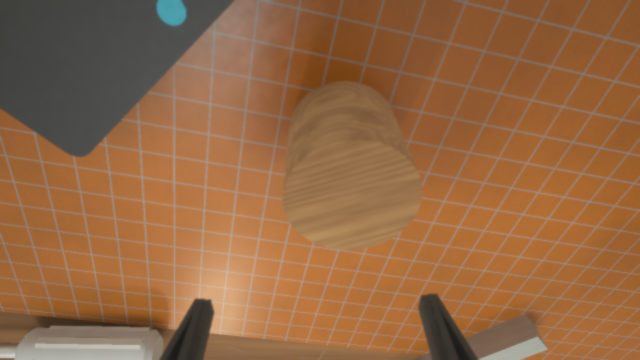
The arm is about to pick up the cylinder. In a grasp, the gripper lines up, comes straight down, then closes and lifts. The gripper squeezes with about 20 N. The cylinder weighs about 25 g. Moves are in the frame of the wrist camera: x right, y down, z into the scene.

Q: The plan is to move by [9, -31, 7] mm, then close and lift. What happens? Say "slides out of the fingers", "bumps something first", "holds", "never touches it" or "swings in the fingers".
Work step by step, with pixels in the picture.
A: Open fingertips: [254, 182] and [445, 179]
Their height above the table: 33 mm
Way in: clear.
The fingers overlap it by 6 mm from their tips.
Width at the pads: 36 mm
Once gripped, the pads press on it head-on.
Weight: about 25 g
Center of mass: [346, 162], 3 mm horizontally from the middle of where it's gripped
The pads can hold that.
Answer: holds
